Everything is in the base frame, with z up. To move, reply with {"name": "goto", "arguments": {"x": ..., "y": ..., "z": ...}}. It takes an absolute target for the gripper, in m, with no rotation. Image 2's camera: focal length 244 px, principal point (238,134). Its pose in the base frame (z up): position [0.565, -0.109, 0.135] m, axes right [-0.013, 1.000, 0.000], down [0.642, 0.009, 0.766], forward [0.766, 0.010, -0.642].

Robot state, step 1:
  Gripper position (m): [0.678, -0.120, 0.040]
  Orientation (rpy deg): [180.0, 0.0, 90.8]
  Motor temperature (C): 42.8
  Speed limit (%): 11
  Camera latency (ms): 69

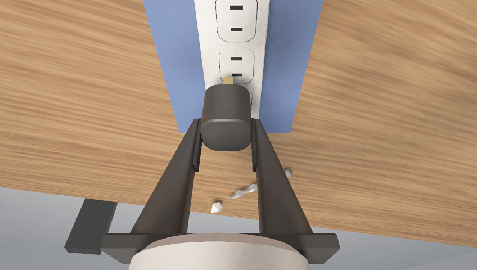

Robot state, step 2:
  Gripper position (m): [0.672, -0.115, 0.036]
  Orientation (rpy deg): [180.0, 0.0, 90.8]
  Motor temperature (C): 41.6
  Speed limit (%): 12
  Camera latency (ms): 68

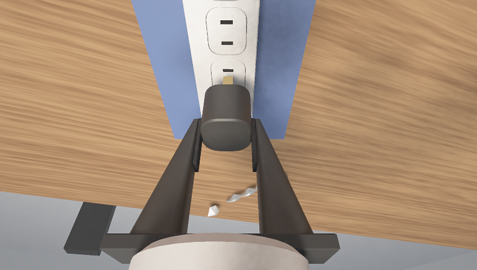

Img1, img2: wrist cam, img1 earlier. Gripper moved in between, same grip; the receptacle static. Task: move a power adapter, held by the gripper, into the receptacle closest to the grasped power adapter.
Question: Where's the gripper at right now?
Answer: [0.672, -0.115, 0.036]

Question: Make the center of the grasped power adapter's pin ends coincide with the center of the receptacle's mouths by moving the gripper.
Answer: {"name": "goto", "arguments": {"x": 0.672, "y": -0.115, "z": 0.029}}

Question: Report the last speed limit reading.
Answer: 12%

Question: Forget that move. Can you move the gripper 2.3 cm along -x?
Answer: {"name": "goto", "arguments": {"x": 0.649, "y": -0.115, "z": 0.036}}
